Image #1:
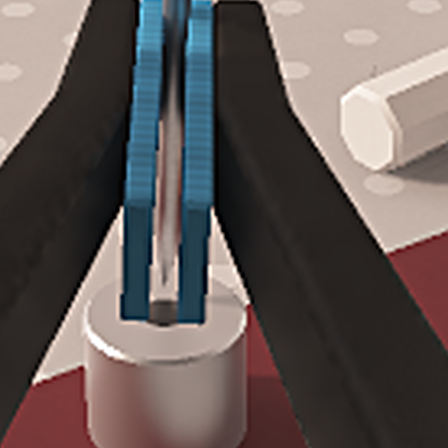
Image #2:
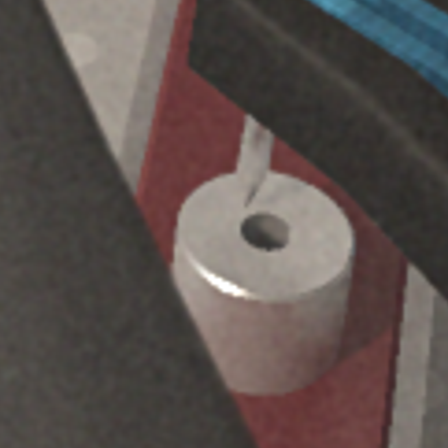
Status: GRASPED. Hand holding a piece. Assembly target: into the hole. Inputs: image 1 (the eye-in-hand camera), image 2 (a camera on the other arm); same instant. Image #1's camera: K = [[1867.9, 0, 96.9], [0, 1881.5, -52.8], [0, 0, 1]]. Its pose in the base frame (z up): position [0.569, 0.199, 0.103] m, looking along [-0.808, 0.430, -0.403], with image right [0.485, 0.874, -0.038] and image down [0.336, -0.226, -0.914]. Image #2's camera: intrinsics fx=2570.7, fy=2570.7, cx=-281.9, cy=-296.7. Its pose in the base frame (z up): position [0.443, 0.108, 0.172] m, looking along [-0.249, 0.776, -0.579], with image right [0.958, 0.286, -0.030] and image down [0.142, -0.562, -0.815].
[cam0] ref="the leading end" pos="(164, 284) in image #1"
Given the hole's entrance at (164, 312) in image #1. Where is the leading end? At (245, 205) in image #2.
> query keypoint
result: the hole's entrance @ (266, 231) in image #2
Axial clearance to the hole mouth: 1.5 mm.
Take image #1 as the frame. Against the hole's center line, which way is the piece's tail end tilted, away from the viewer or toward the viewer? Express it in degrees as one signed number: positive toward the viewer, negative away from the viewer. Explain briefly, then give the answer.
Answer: If it were straight, the piece would be seen about 56° from end-on
It's seen about 55° from end-on
Its tail end leans 56 - 55 = 1° toward the viewer, so its leading end points away from the viewer
Answer: +1
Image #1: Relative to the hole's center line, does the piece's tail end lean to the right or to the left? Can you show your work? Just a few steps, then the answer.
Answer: Leading end at (164, 284)
20 mm back along its center line: (172, 101)
If it were straight, that would be at (159, 100)
The difference has a component of 13.4 px to the right
At about 10.89 px/mm, that's 13.4 / 10.89 = 1.2 mm
Its tail end leans asin(1.2 / 20) = 3° that way, so its leading end points to the left
Answer: Right
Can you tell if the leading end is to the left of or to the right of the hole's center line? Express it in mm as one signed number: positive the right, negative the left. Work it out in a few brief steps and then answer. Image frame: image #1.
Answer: Leading end at (164, 284), hole at (164, 312)
Gap along the axis ≈ 1.5 mm
Pushed straight in, it lands at (164, 297)
Its miss has a component of 0.7 px to the right
Scale that way ≈ 10.42 px/mm
Offset = 0.7 / 10.42 = 0.1 mm
Answer: +0.1
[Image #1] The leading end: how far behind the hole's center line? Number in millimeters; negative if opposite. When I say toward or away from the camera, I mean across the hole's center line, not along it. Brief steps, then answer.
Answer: Image #1: leading end at (164, 284), hole at (164, 312)
Image #2: leading end at (245, 205), hole at (266, 231)
Let g be the gap along the axis, d the offset away from image #1's camera, and s the offset to the right in image #1
s ≈ 0.1 mm
In image #1 it looks 2.6 mm out along the axis: 0.82 g + 0.57 d = 2.6
In image #2 it looks -2.1 mm across the axis (right is positive): -0.86 d + 0.52 s = -2.1
Solving: g = 1.4 mm, d = 2.5 mm
Answer: +2.5
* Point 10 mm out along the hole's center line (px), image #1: (161, 222)
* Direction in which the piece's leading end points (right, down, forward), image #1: [-0.02, 0.91, 0.42]
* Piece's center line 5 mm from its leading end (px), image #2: (253, 164)
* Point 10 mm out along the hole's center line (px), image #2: (276, 151)
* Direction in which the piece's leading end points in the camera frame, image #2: [-0.02, 0.83, 0.55]
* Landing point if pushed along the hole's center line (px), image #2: (244, 216)
